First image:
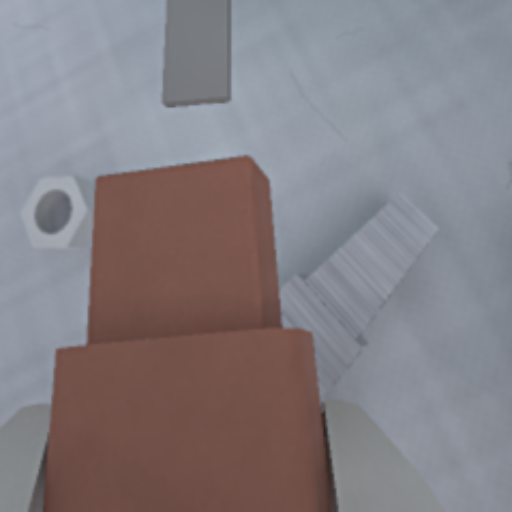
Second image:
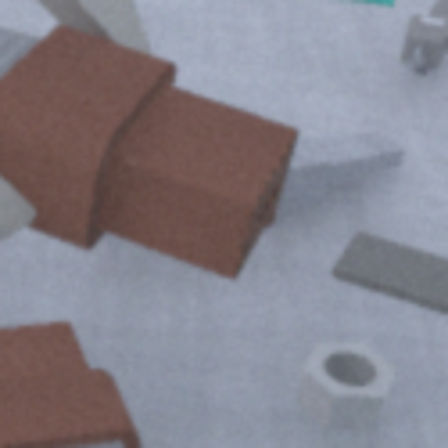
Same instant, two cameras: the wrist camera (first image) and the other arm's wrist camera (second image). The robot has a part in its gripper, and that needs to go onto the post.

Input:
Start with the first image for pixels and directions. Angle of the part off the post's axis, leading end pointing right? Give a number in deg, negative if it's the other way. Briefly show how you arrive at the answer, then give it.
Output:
Leading end at (185, 177)
30 mm back along its center line: (190, 473)
If it were straight, that would be at (176, 467)
The difference has a component of 14.0 px right
At about 9.62 px/mm, that's 14.0 / 9.62 = 1.5 mm
Its back end leans asin(1.5 / 30) = 3° that way, so its leading end points left
So: -3
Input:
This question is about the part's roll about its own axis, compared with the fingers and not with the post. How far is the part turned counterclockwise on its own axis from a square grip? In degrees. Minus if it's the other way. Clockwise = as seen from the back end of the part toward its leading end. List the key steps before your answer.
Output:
Across its leading end, its midline runs from (112, 187) to (261, 167)
Square in the fingers, that would run from (107, 182) to (263, 173)
So it's rolled about 15° counterclockwise
So: 15
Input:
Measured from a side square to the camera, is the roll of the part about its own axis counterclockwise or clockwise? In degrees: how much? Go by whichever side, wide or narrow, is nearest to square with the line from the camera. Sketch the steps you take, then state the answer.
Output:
Across its leading end, its midline runs from (112, 187) to (261, 167)
Square to the camera, that would run from (106, 181) to (262, 174)
So it's rolled about 18° counterclockwise
So: Counterclockwise, 18 deg
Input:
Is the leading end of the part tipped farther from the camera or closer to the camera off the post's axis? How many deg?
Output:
Farther, 8 deg
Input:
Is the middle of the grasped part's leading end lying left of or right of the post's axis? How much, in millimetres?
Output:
Left, 1.1 mm
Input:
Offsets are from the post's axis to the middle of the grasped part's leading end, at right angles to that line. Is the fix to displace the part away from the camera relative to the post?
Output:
Yes
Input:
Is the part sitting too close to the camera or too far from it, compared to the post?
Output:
Too close
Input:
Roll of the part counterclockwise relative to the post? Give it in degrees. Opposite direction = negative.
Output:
-3
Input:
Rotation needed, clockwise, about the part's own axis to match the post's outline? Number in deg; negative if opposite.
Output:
-3
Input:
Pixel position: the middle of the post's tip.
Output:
(196, 104)
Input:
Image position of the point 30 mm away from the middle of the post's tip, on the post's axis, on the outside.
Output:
(189, 353)
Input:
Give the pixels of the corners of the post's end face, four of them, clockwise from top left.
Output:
(164, 106), (225, 100), (227, 102), (167, 107)
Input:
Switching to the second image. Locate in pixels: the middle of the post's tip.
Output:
(344, 253)
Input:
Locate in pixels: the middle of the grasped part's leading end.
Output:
(268, 203)
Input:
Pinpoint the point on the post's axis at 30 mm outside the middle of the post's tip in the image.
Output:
(124, 183)
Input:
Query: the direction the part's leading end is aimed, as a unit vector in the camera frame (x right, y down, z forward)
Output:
[0.91, 0.35, -0.21]
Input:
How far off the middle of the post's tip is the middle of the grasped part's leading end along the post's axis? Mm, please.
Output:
10.3 mm
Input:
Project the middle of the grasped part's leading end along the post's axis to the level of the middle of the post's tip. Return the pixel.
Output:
(348, 228)
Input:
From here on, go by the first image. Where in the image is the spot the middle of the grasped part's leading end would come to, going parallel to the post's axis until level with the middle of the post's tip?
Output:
(187, 97)
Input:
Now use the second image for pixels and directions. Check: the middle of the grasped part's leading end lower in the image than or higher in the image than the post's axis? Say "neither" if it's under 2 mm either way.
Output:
Higher
